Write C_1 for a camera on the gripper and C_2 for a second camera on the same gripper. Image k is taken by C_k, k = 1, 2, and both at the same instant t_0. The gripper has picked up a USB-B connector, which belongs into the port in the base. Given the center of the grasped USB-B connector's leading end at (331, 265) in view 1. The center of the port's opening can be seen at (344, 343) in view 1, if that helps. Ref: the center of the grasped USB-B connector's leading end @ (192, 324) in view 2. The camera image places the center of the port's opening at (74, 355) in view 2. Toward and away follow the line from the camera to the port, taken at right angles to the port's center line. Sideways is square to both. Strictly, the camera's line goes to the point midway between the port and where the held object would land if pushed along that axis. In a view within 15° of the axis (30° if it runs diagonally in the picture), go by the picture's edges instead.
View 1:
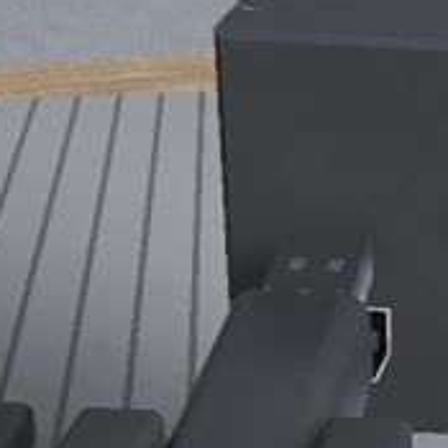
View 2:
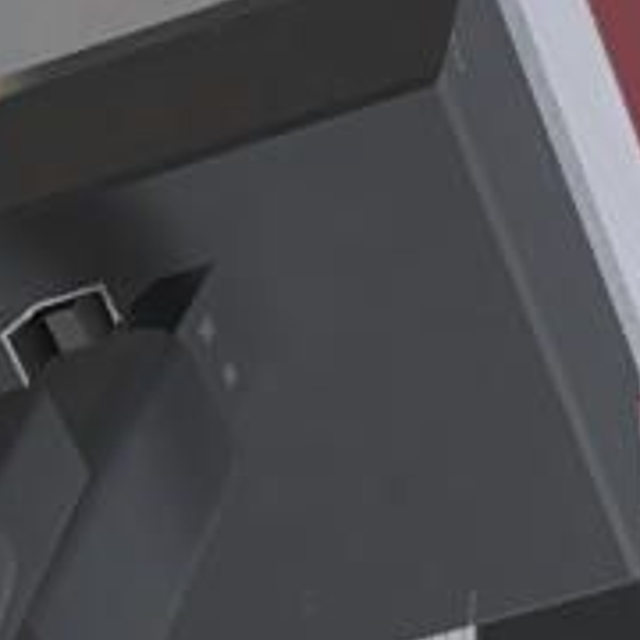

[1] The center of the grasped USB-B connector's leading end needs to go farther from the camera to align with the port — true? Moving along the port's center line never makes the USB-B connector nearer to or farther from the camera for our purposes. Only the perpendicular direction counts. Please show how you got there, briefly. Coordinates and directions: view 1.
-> View 1: tip at (331, 265), port at (344, 343)
View 2: tip at (192, 324), port at (74, 355)
Let g be the gap along the axis, d the offset away from view 1's camera, and s the offset to the right in view 1
s ≈ -4.0 mm
In view 1 it looks -6.5 mm out along the axis: 0.54 g + 0.84 d + 0.02 s = -6.5
In view 2 it looks 6.1 mm across the axis (right is positive): -0.88 d + 0.48 s = 6.1
Solving: g = 2.3 mm, d = -9.1 mm
=> yes
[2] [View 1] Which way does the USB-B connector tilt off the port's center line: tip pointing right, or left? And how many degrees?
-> left, 2 degrees
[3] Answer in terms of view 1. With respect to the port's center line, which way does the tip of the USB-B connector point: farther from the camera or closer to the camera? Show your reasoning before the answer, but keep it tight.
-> Tip at (331, 265)
20 mm back along its center line: (283, 394)
If it were straight, that would be at (281, 377)
The difference has a component of 15.1 px farther from the camera
At about 10.25 px/mm, that's 15.1 / 10.25 = 1.5 mm
Its tail end leans asin(1.5 / 20) = 4° that way, so its tip points closer to the camera
=> closer
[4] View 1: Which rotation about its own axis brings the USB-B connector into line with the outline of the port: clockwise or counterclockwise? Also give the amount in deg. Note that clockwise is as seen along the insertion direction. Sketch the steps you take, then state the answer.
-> Across its tip, its midline runs from (289, 263) to (373, 266)
Matched to the port, that would run from (289, 263) to (373, 267)
So it's rolled about 1° counterclockwise
=> clockwise, 1 degree
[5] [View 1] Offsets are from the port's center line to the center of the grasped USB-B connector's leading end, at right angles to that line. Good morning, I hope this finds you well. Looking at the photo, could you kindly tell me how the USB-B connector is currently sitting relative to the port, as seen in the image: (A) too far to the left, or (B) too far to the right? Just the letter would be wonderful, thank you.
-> A
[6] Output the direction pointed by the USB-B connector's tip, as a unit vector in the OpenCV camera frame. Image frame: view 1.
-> [0.04, -0.44, 0.90]
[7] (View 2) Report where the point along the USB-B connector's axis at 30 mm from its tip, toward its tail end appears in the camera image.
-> (44, 593)
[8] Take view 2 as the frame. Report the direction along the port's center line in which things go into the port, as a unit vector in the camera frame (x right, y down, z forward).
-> [0.04, -0.36, 0.93]
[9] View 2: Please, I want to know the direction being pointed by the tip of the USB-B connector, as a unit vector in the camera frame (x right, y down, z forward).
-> [0.11, -0.39, 0.91]
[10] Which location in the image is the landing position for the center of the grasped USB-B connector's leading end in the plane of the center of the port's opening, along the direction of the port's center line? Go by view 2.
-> (199, 308)
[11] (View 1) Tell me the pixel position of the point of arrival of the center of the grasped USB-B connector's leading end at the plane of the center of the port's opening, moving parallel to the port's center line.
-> (336, 254)
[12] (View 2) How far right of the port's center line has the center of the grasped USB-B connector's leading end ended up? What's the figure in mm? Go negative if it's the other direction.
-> 6.4
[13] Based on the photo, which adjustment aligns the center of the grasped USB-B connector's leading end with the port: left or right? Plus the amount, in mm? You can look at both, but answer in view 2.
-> left, 6.4 mm
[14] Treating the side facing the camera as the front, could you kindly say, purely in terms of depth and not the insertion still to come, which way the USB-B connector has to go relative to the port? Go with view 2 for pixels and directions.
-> Toward the back
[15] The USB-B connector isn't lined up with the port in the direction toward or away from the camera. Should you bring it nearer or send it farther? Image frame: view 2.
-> Farther
